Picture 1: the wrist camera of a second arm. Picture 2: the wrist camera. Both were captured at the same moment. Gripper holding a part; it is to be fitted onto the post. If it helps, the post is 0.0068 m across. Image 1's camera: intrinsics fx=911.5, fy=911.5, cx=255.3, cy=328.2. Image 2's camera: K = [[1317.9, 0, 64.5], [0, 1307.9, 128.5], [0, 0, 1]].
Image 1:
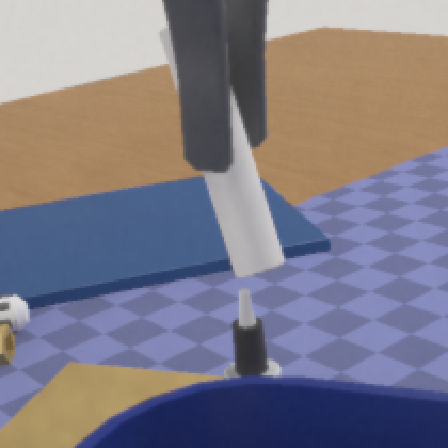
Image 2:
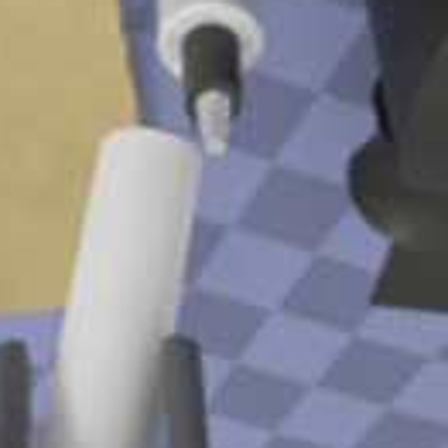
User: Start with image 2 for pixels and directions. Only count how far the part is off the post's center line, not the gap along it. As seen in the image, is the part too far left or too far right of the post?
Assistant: Too far left
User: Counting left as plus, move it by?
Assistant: -6.4 mm
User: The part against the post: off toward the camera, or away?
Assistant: toward the camera
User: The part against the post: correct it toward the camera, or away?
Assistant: away
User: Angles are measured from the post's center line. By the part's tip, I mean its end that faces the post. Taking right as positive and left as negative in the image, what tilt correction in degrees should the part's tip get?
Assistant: -9°
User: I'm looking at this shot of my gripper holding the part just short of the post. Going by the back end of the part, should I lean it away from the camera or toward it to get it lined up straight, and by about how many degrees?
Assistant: Toward the camera, 18°
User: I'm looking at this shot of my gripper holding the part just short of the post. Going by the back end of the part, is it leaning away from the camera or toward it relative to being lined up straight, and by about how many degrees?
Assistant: Away from the camera, 18°
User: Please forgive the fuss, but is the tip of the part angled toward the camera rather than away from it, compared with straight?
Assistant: Yes
